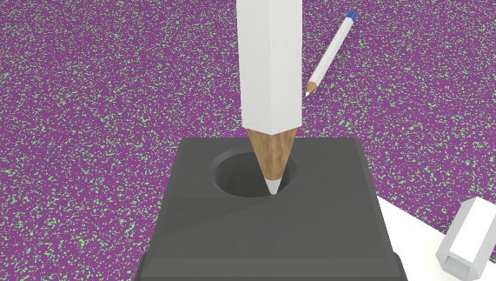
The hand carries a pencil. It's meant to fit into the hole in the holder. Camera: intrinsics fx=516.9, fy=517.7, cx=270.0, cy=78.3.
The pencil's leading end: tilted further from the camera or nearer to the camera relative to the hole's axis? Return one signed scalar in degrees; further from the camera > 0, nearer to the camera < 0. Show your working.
Leading end at (273, 192)
20 mm back along its center line: (270, 75)
If it were straight, that would be at (273, 77)
The difference has a component of 1.5 px further from the camera
At about 2.99 px/mm, that's 1.5 / 2.99 = 0.5 mm
Its rear end leans asin(0.5 / 20) = 1° that way, so its leading end points nearer to the camera
So: -1
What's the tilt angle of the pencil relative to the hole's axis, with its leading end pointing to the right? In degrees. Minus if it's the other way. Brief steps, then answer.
Leading end at (273, 192)
20 mm back along its center line: (270, 75)
If it were straight, that would be at (273, 77)
The difference has a component of 2.8 px to the left
At about 7.08 px/mm, that's 2.8 / 7.08 = 0.4 mm
Its rear end leans asin(0.4 / 20) = 1° that way, so its leading end points to the right
So: 1
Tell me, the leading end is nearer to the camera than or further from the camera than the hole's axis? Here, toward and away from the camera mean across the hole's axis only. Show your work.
Leading end at (273, 192), hole at (252, 169)
Gap along the axis ≈ 0.8 mm
Pushed straight in, it lands at (273, 196)
Its miss has a component of 27.6 px nearer to the camera
Scale that way ≈ 3.7 px/mm
Offset = 27.6 / 3.7 = 7.5 mm
So: Nearer
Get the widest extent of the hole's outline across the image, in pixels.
78 px
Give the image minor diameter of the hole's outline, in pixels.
46 px
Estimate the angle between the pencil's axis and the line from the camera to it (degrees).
54°
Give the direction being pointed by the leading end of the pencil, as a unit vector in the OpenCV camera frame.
[0.02, 0.92, 0.40]
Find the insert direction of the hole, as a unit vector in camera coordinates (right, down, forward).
[0.00, 0.91, 0.43]
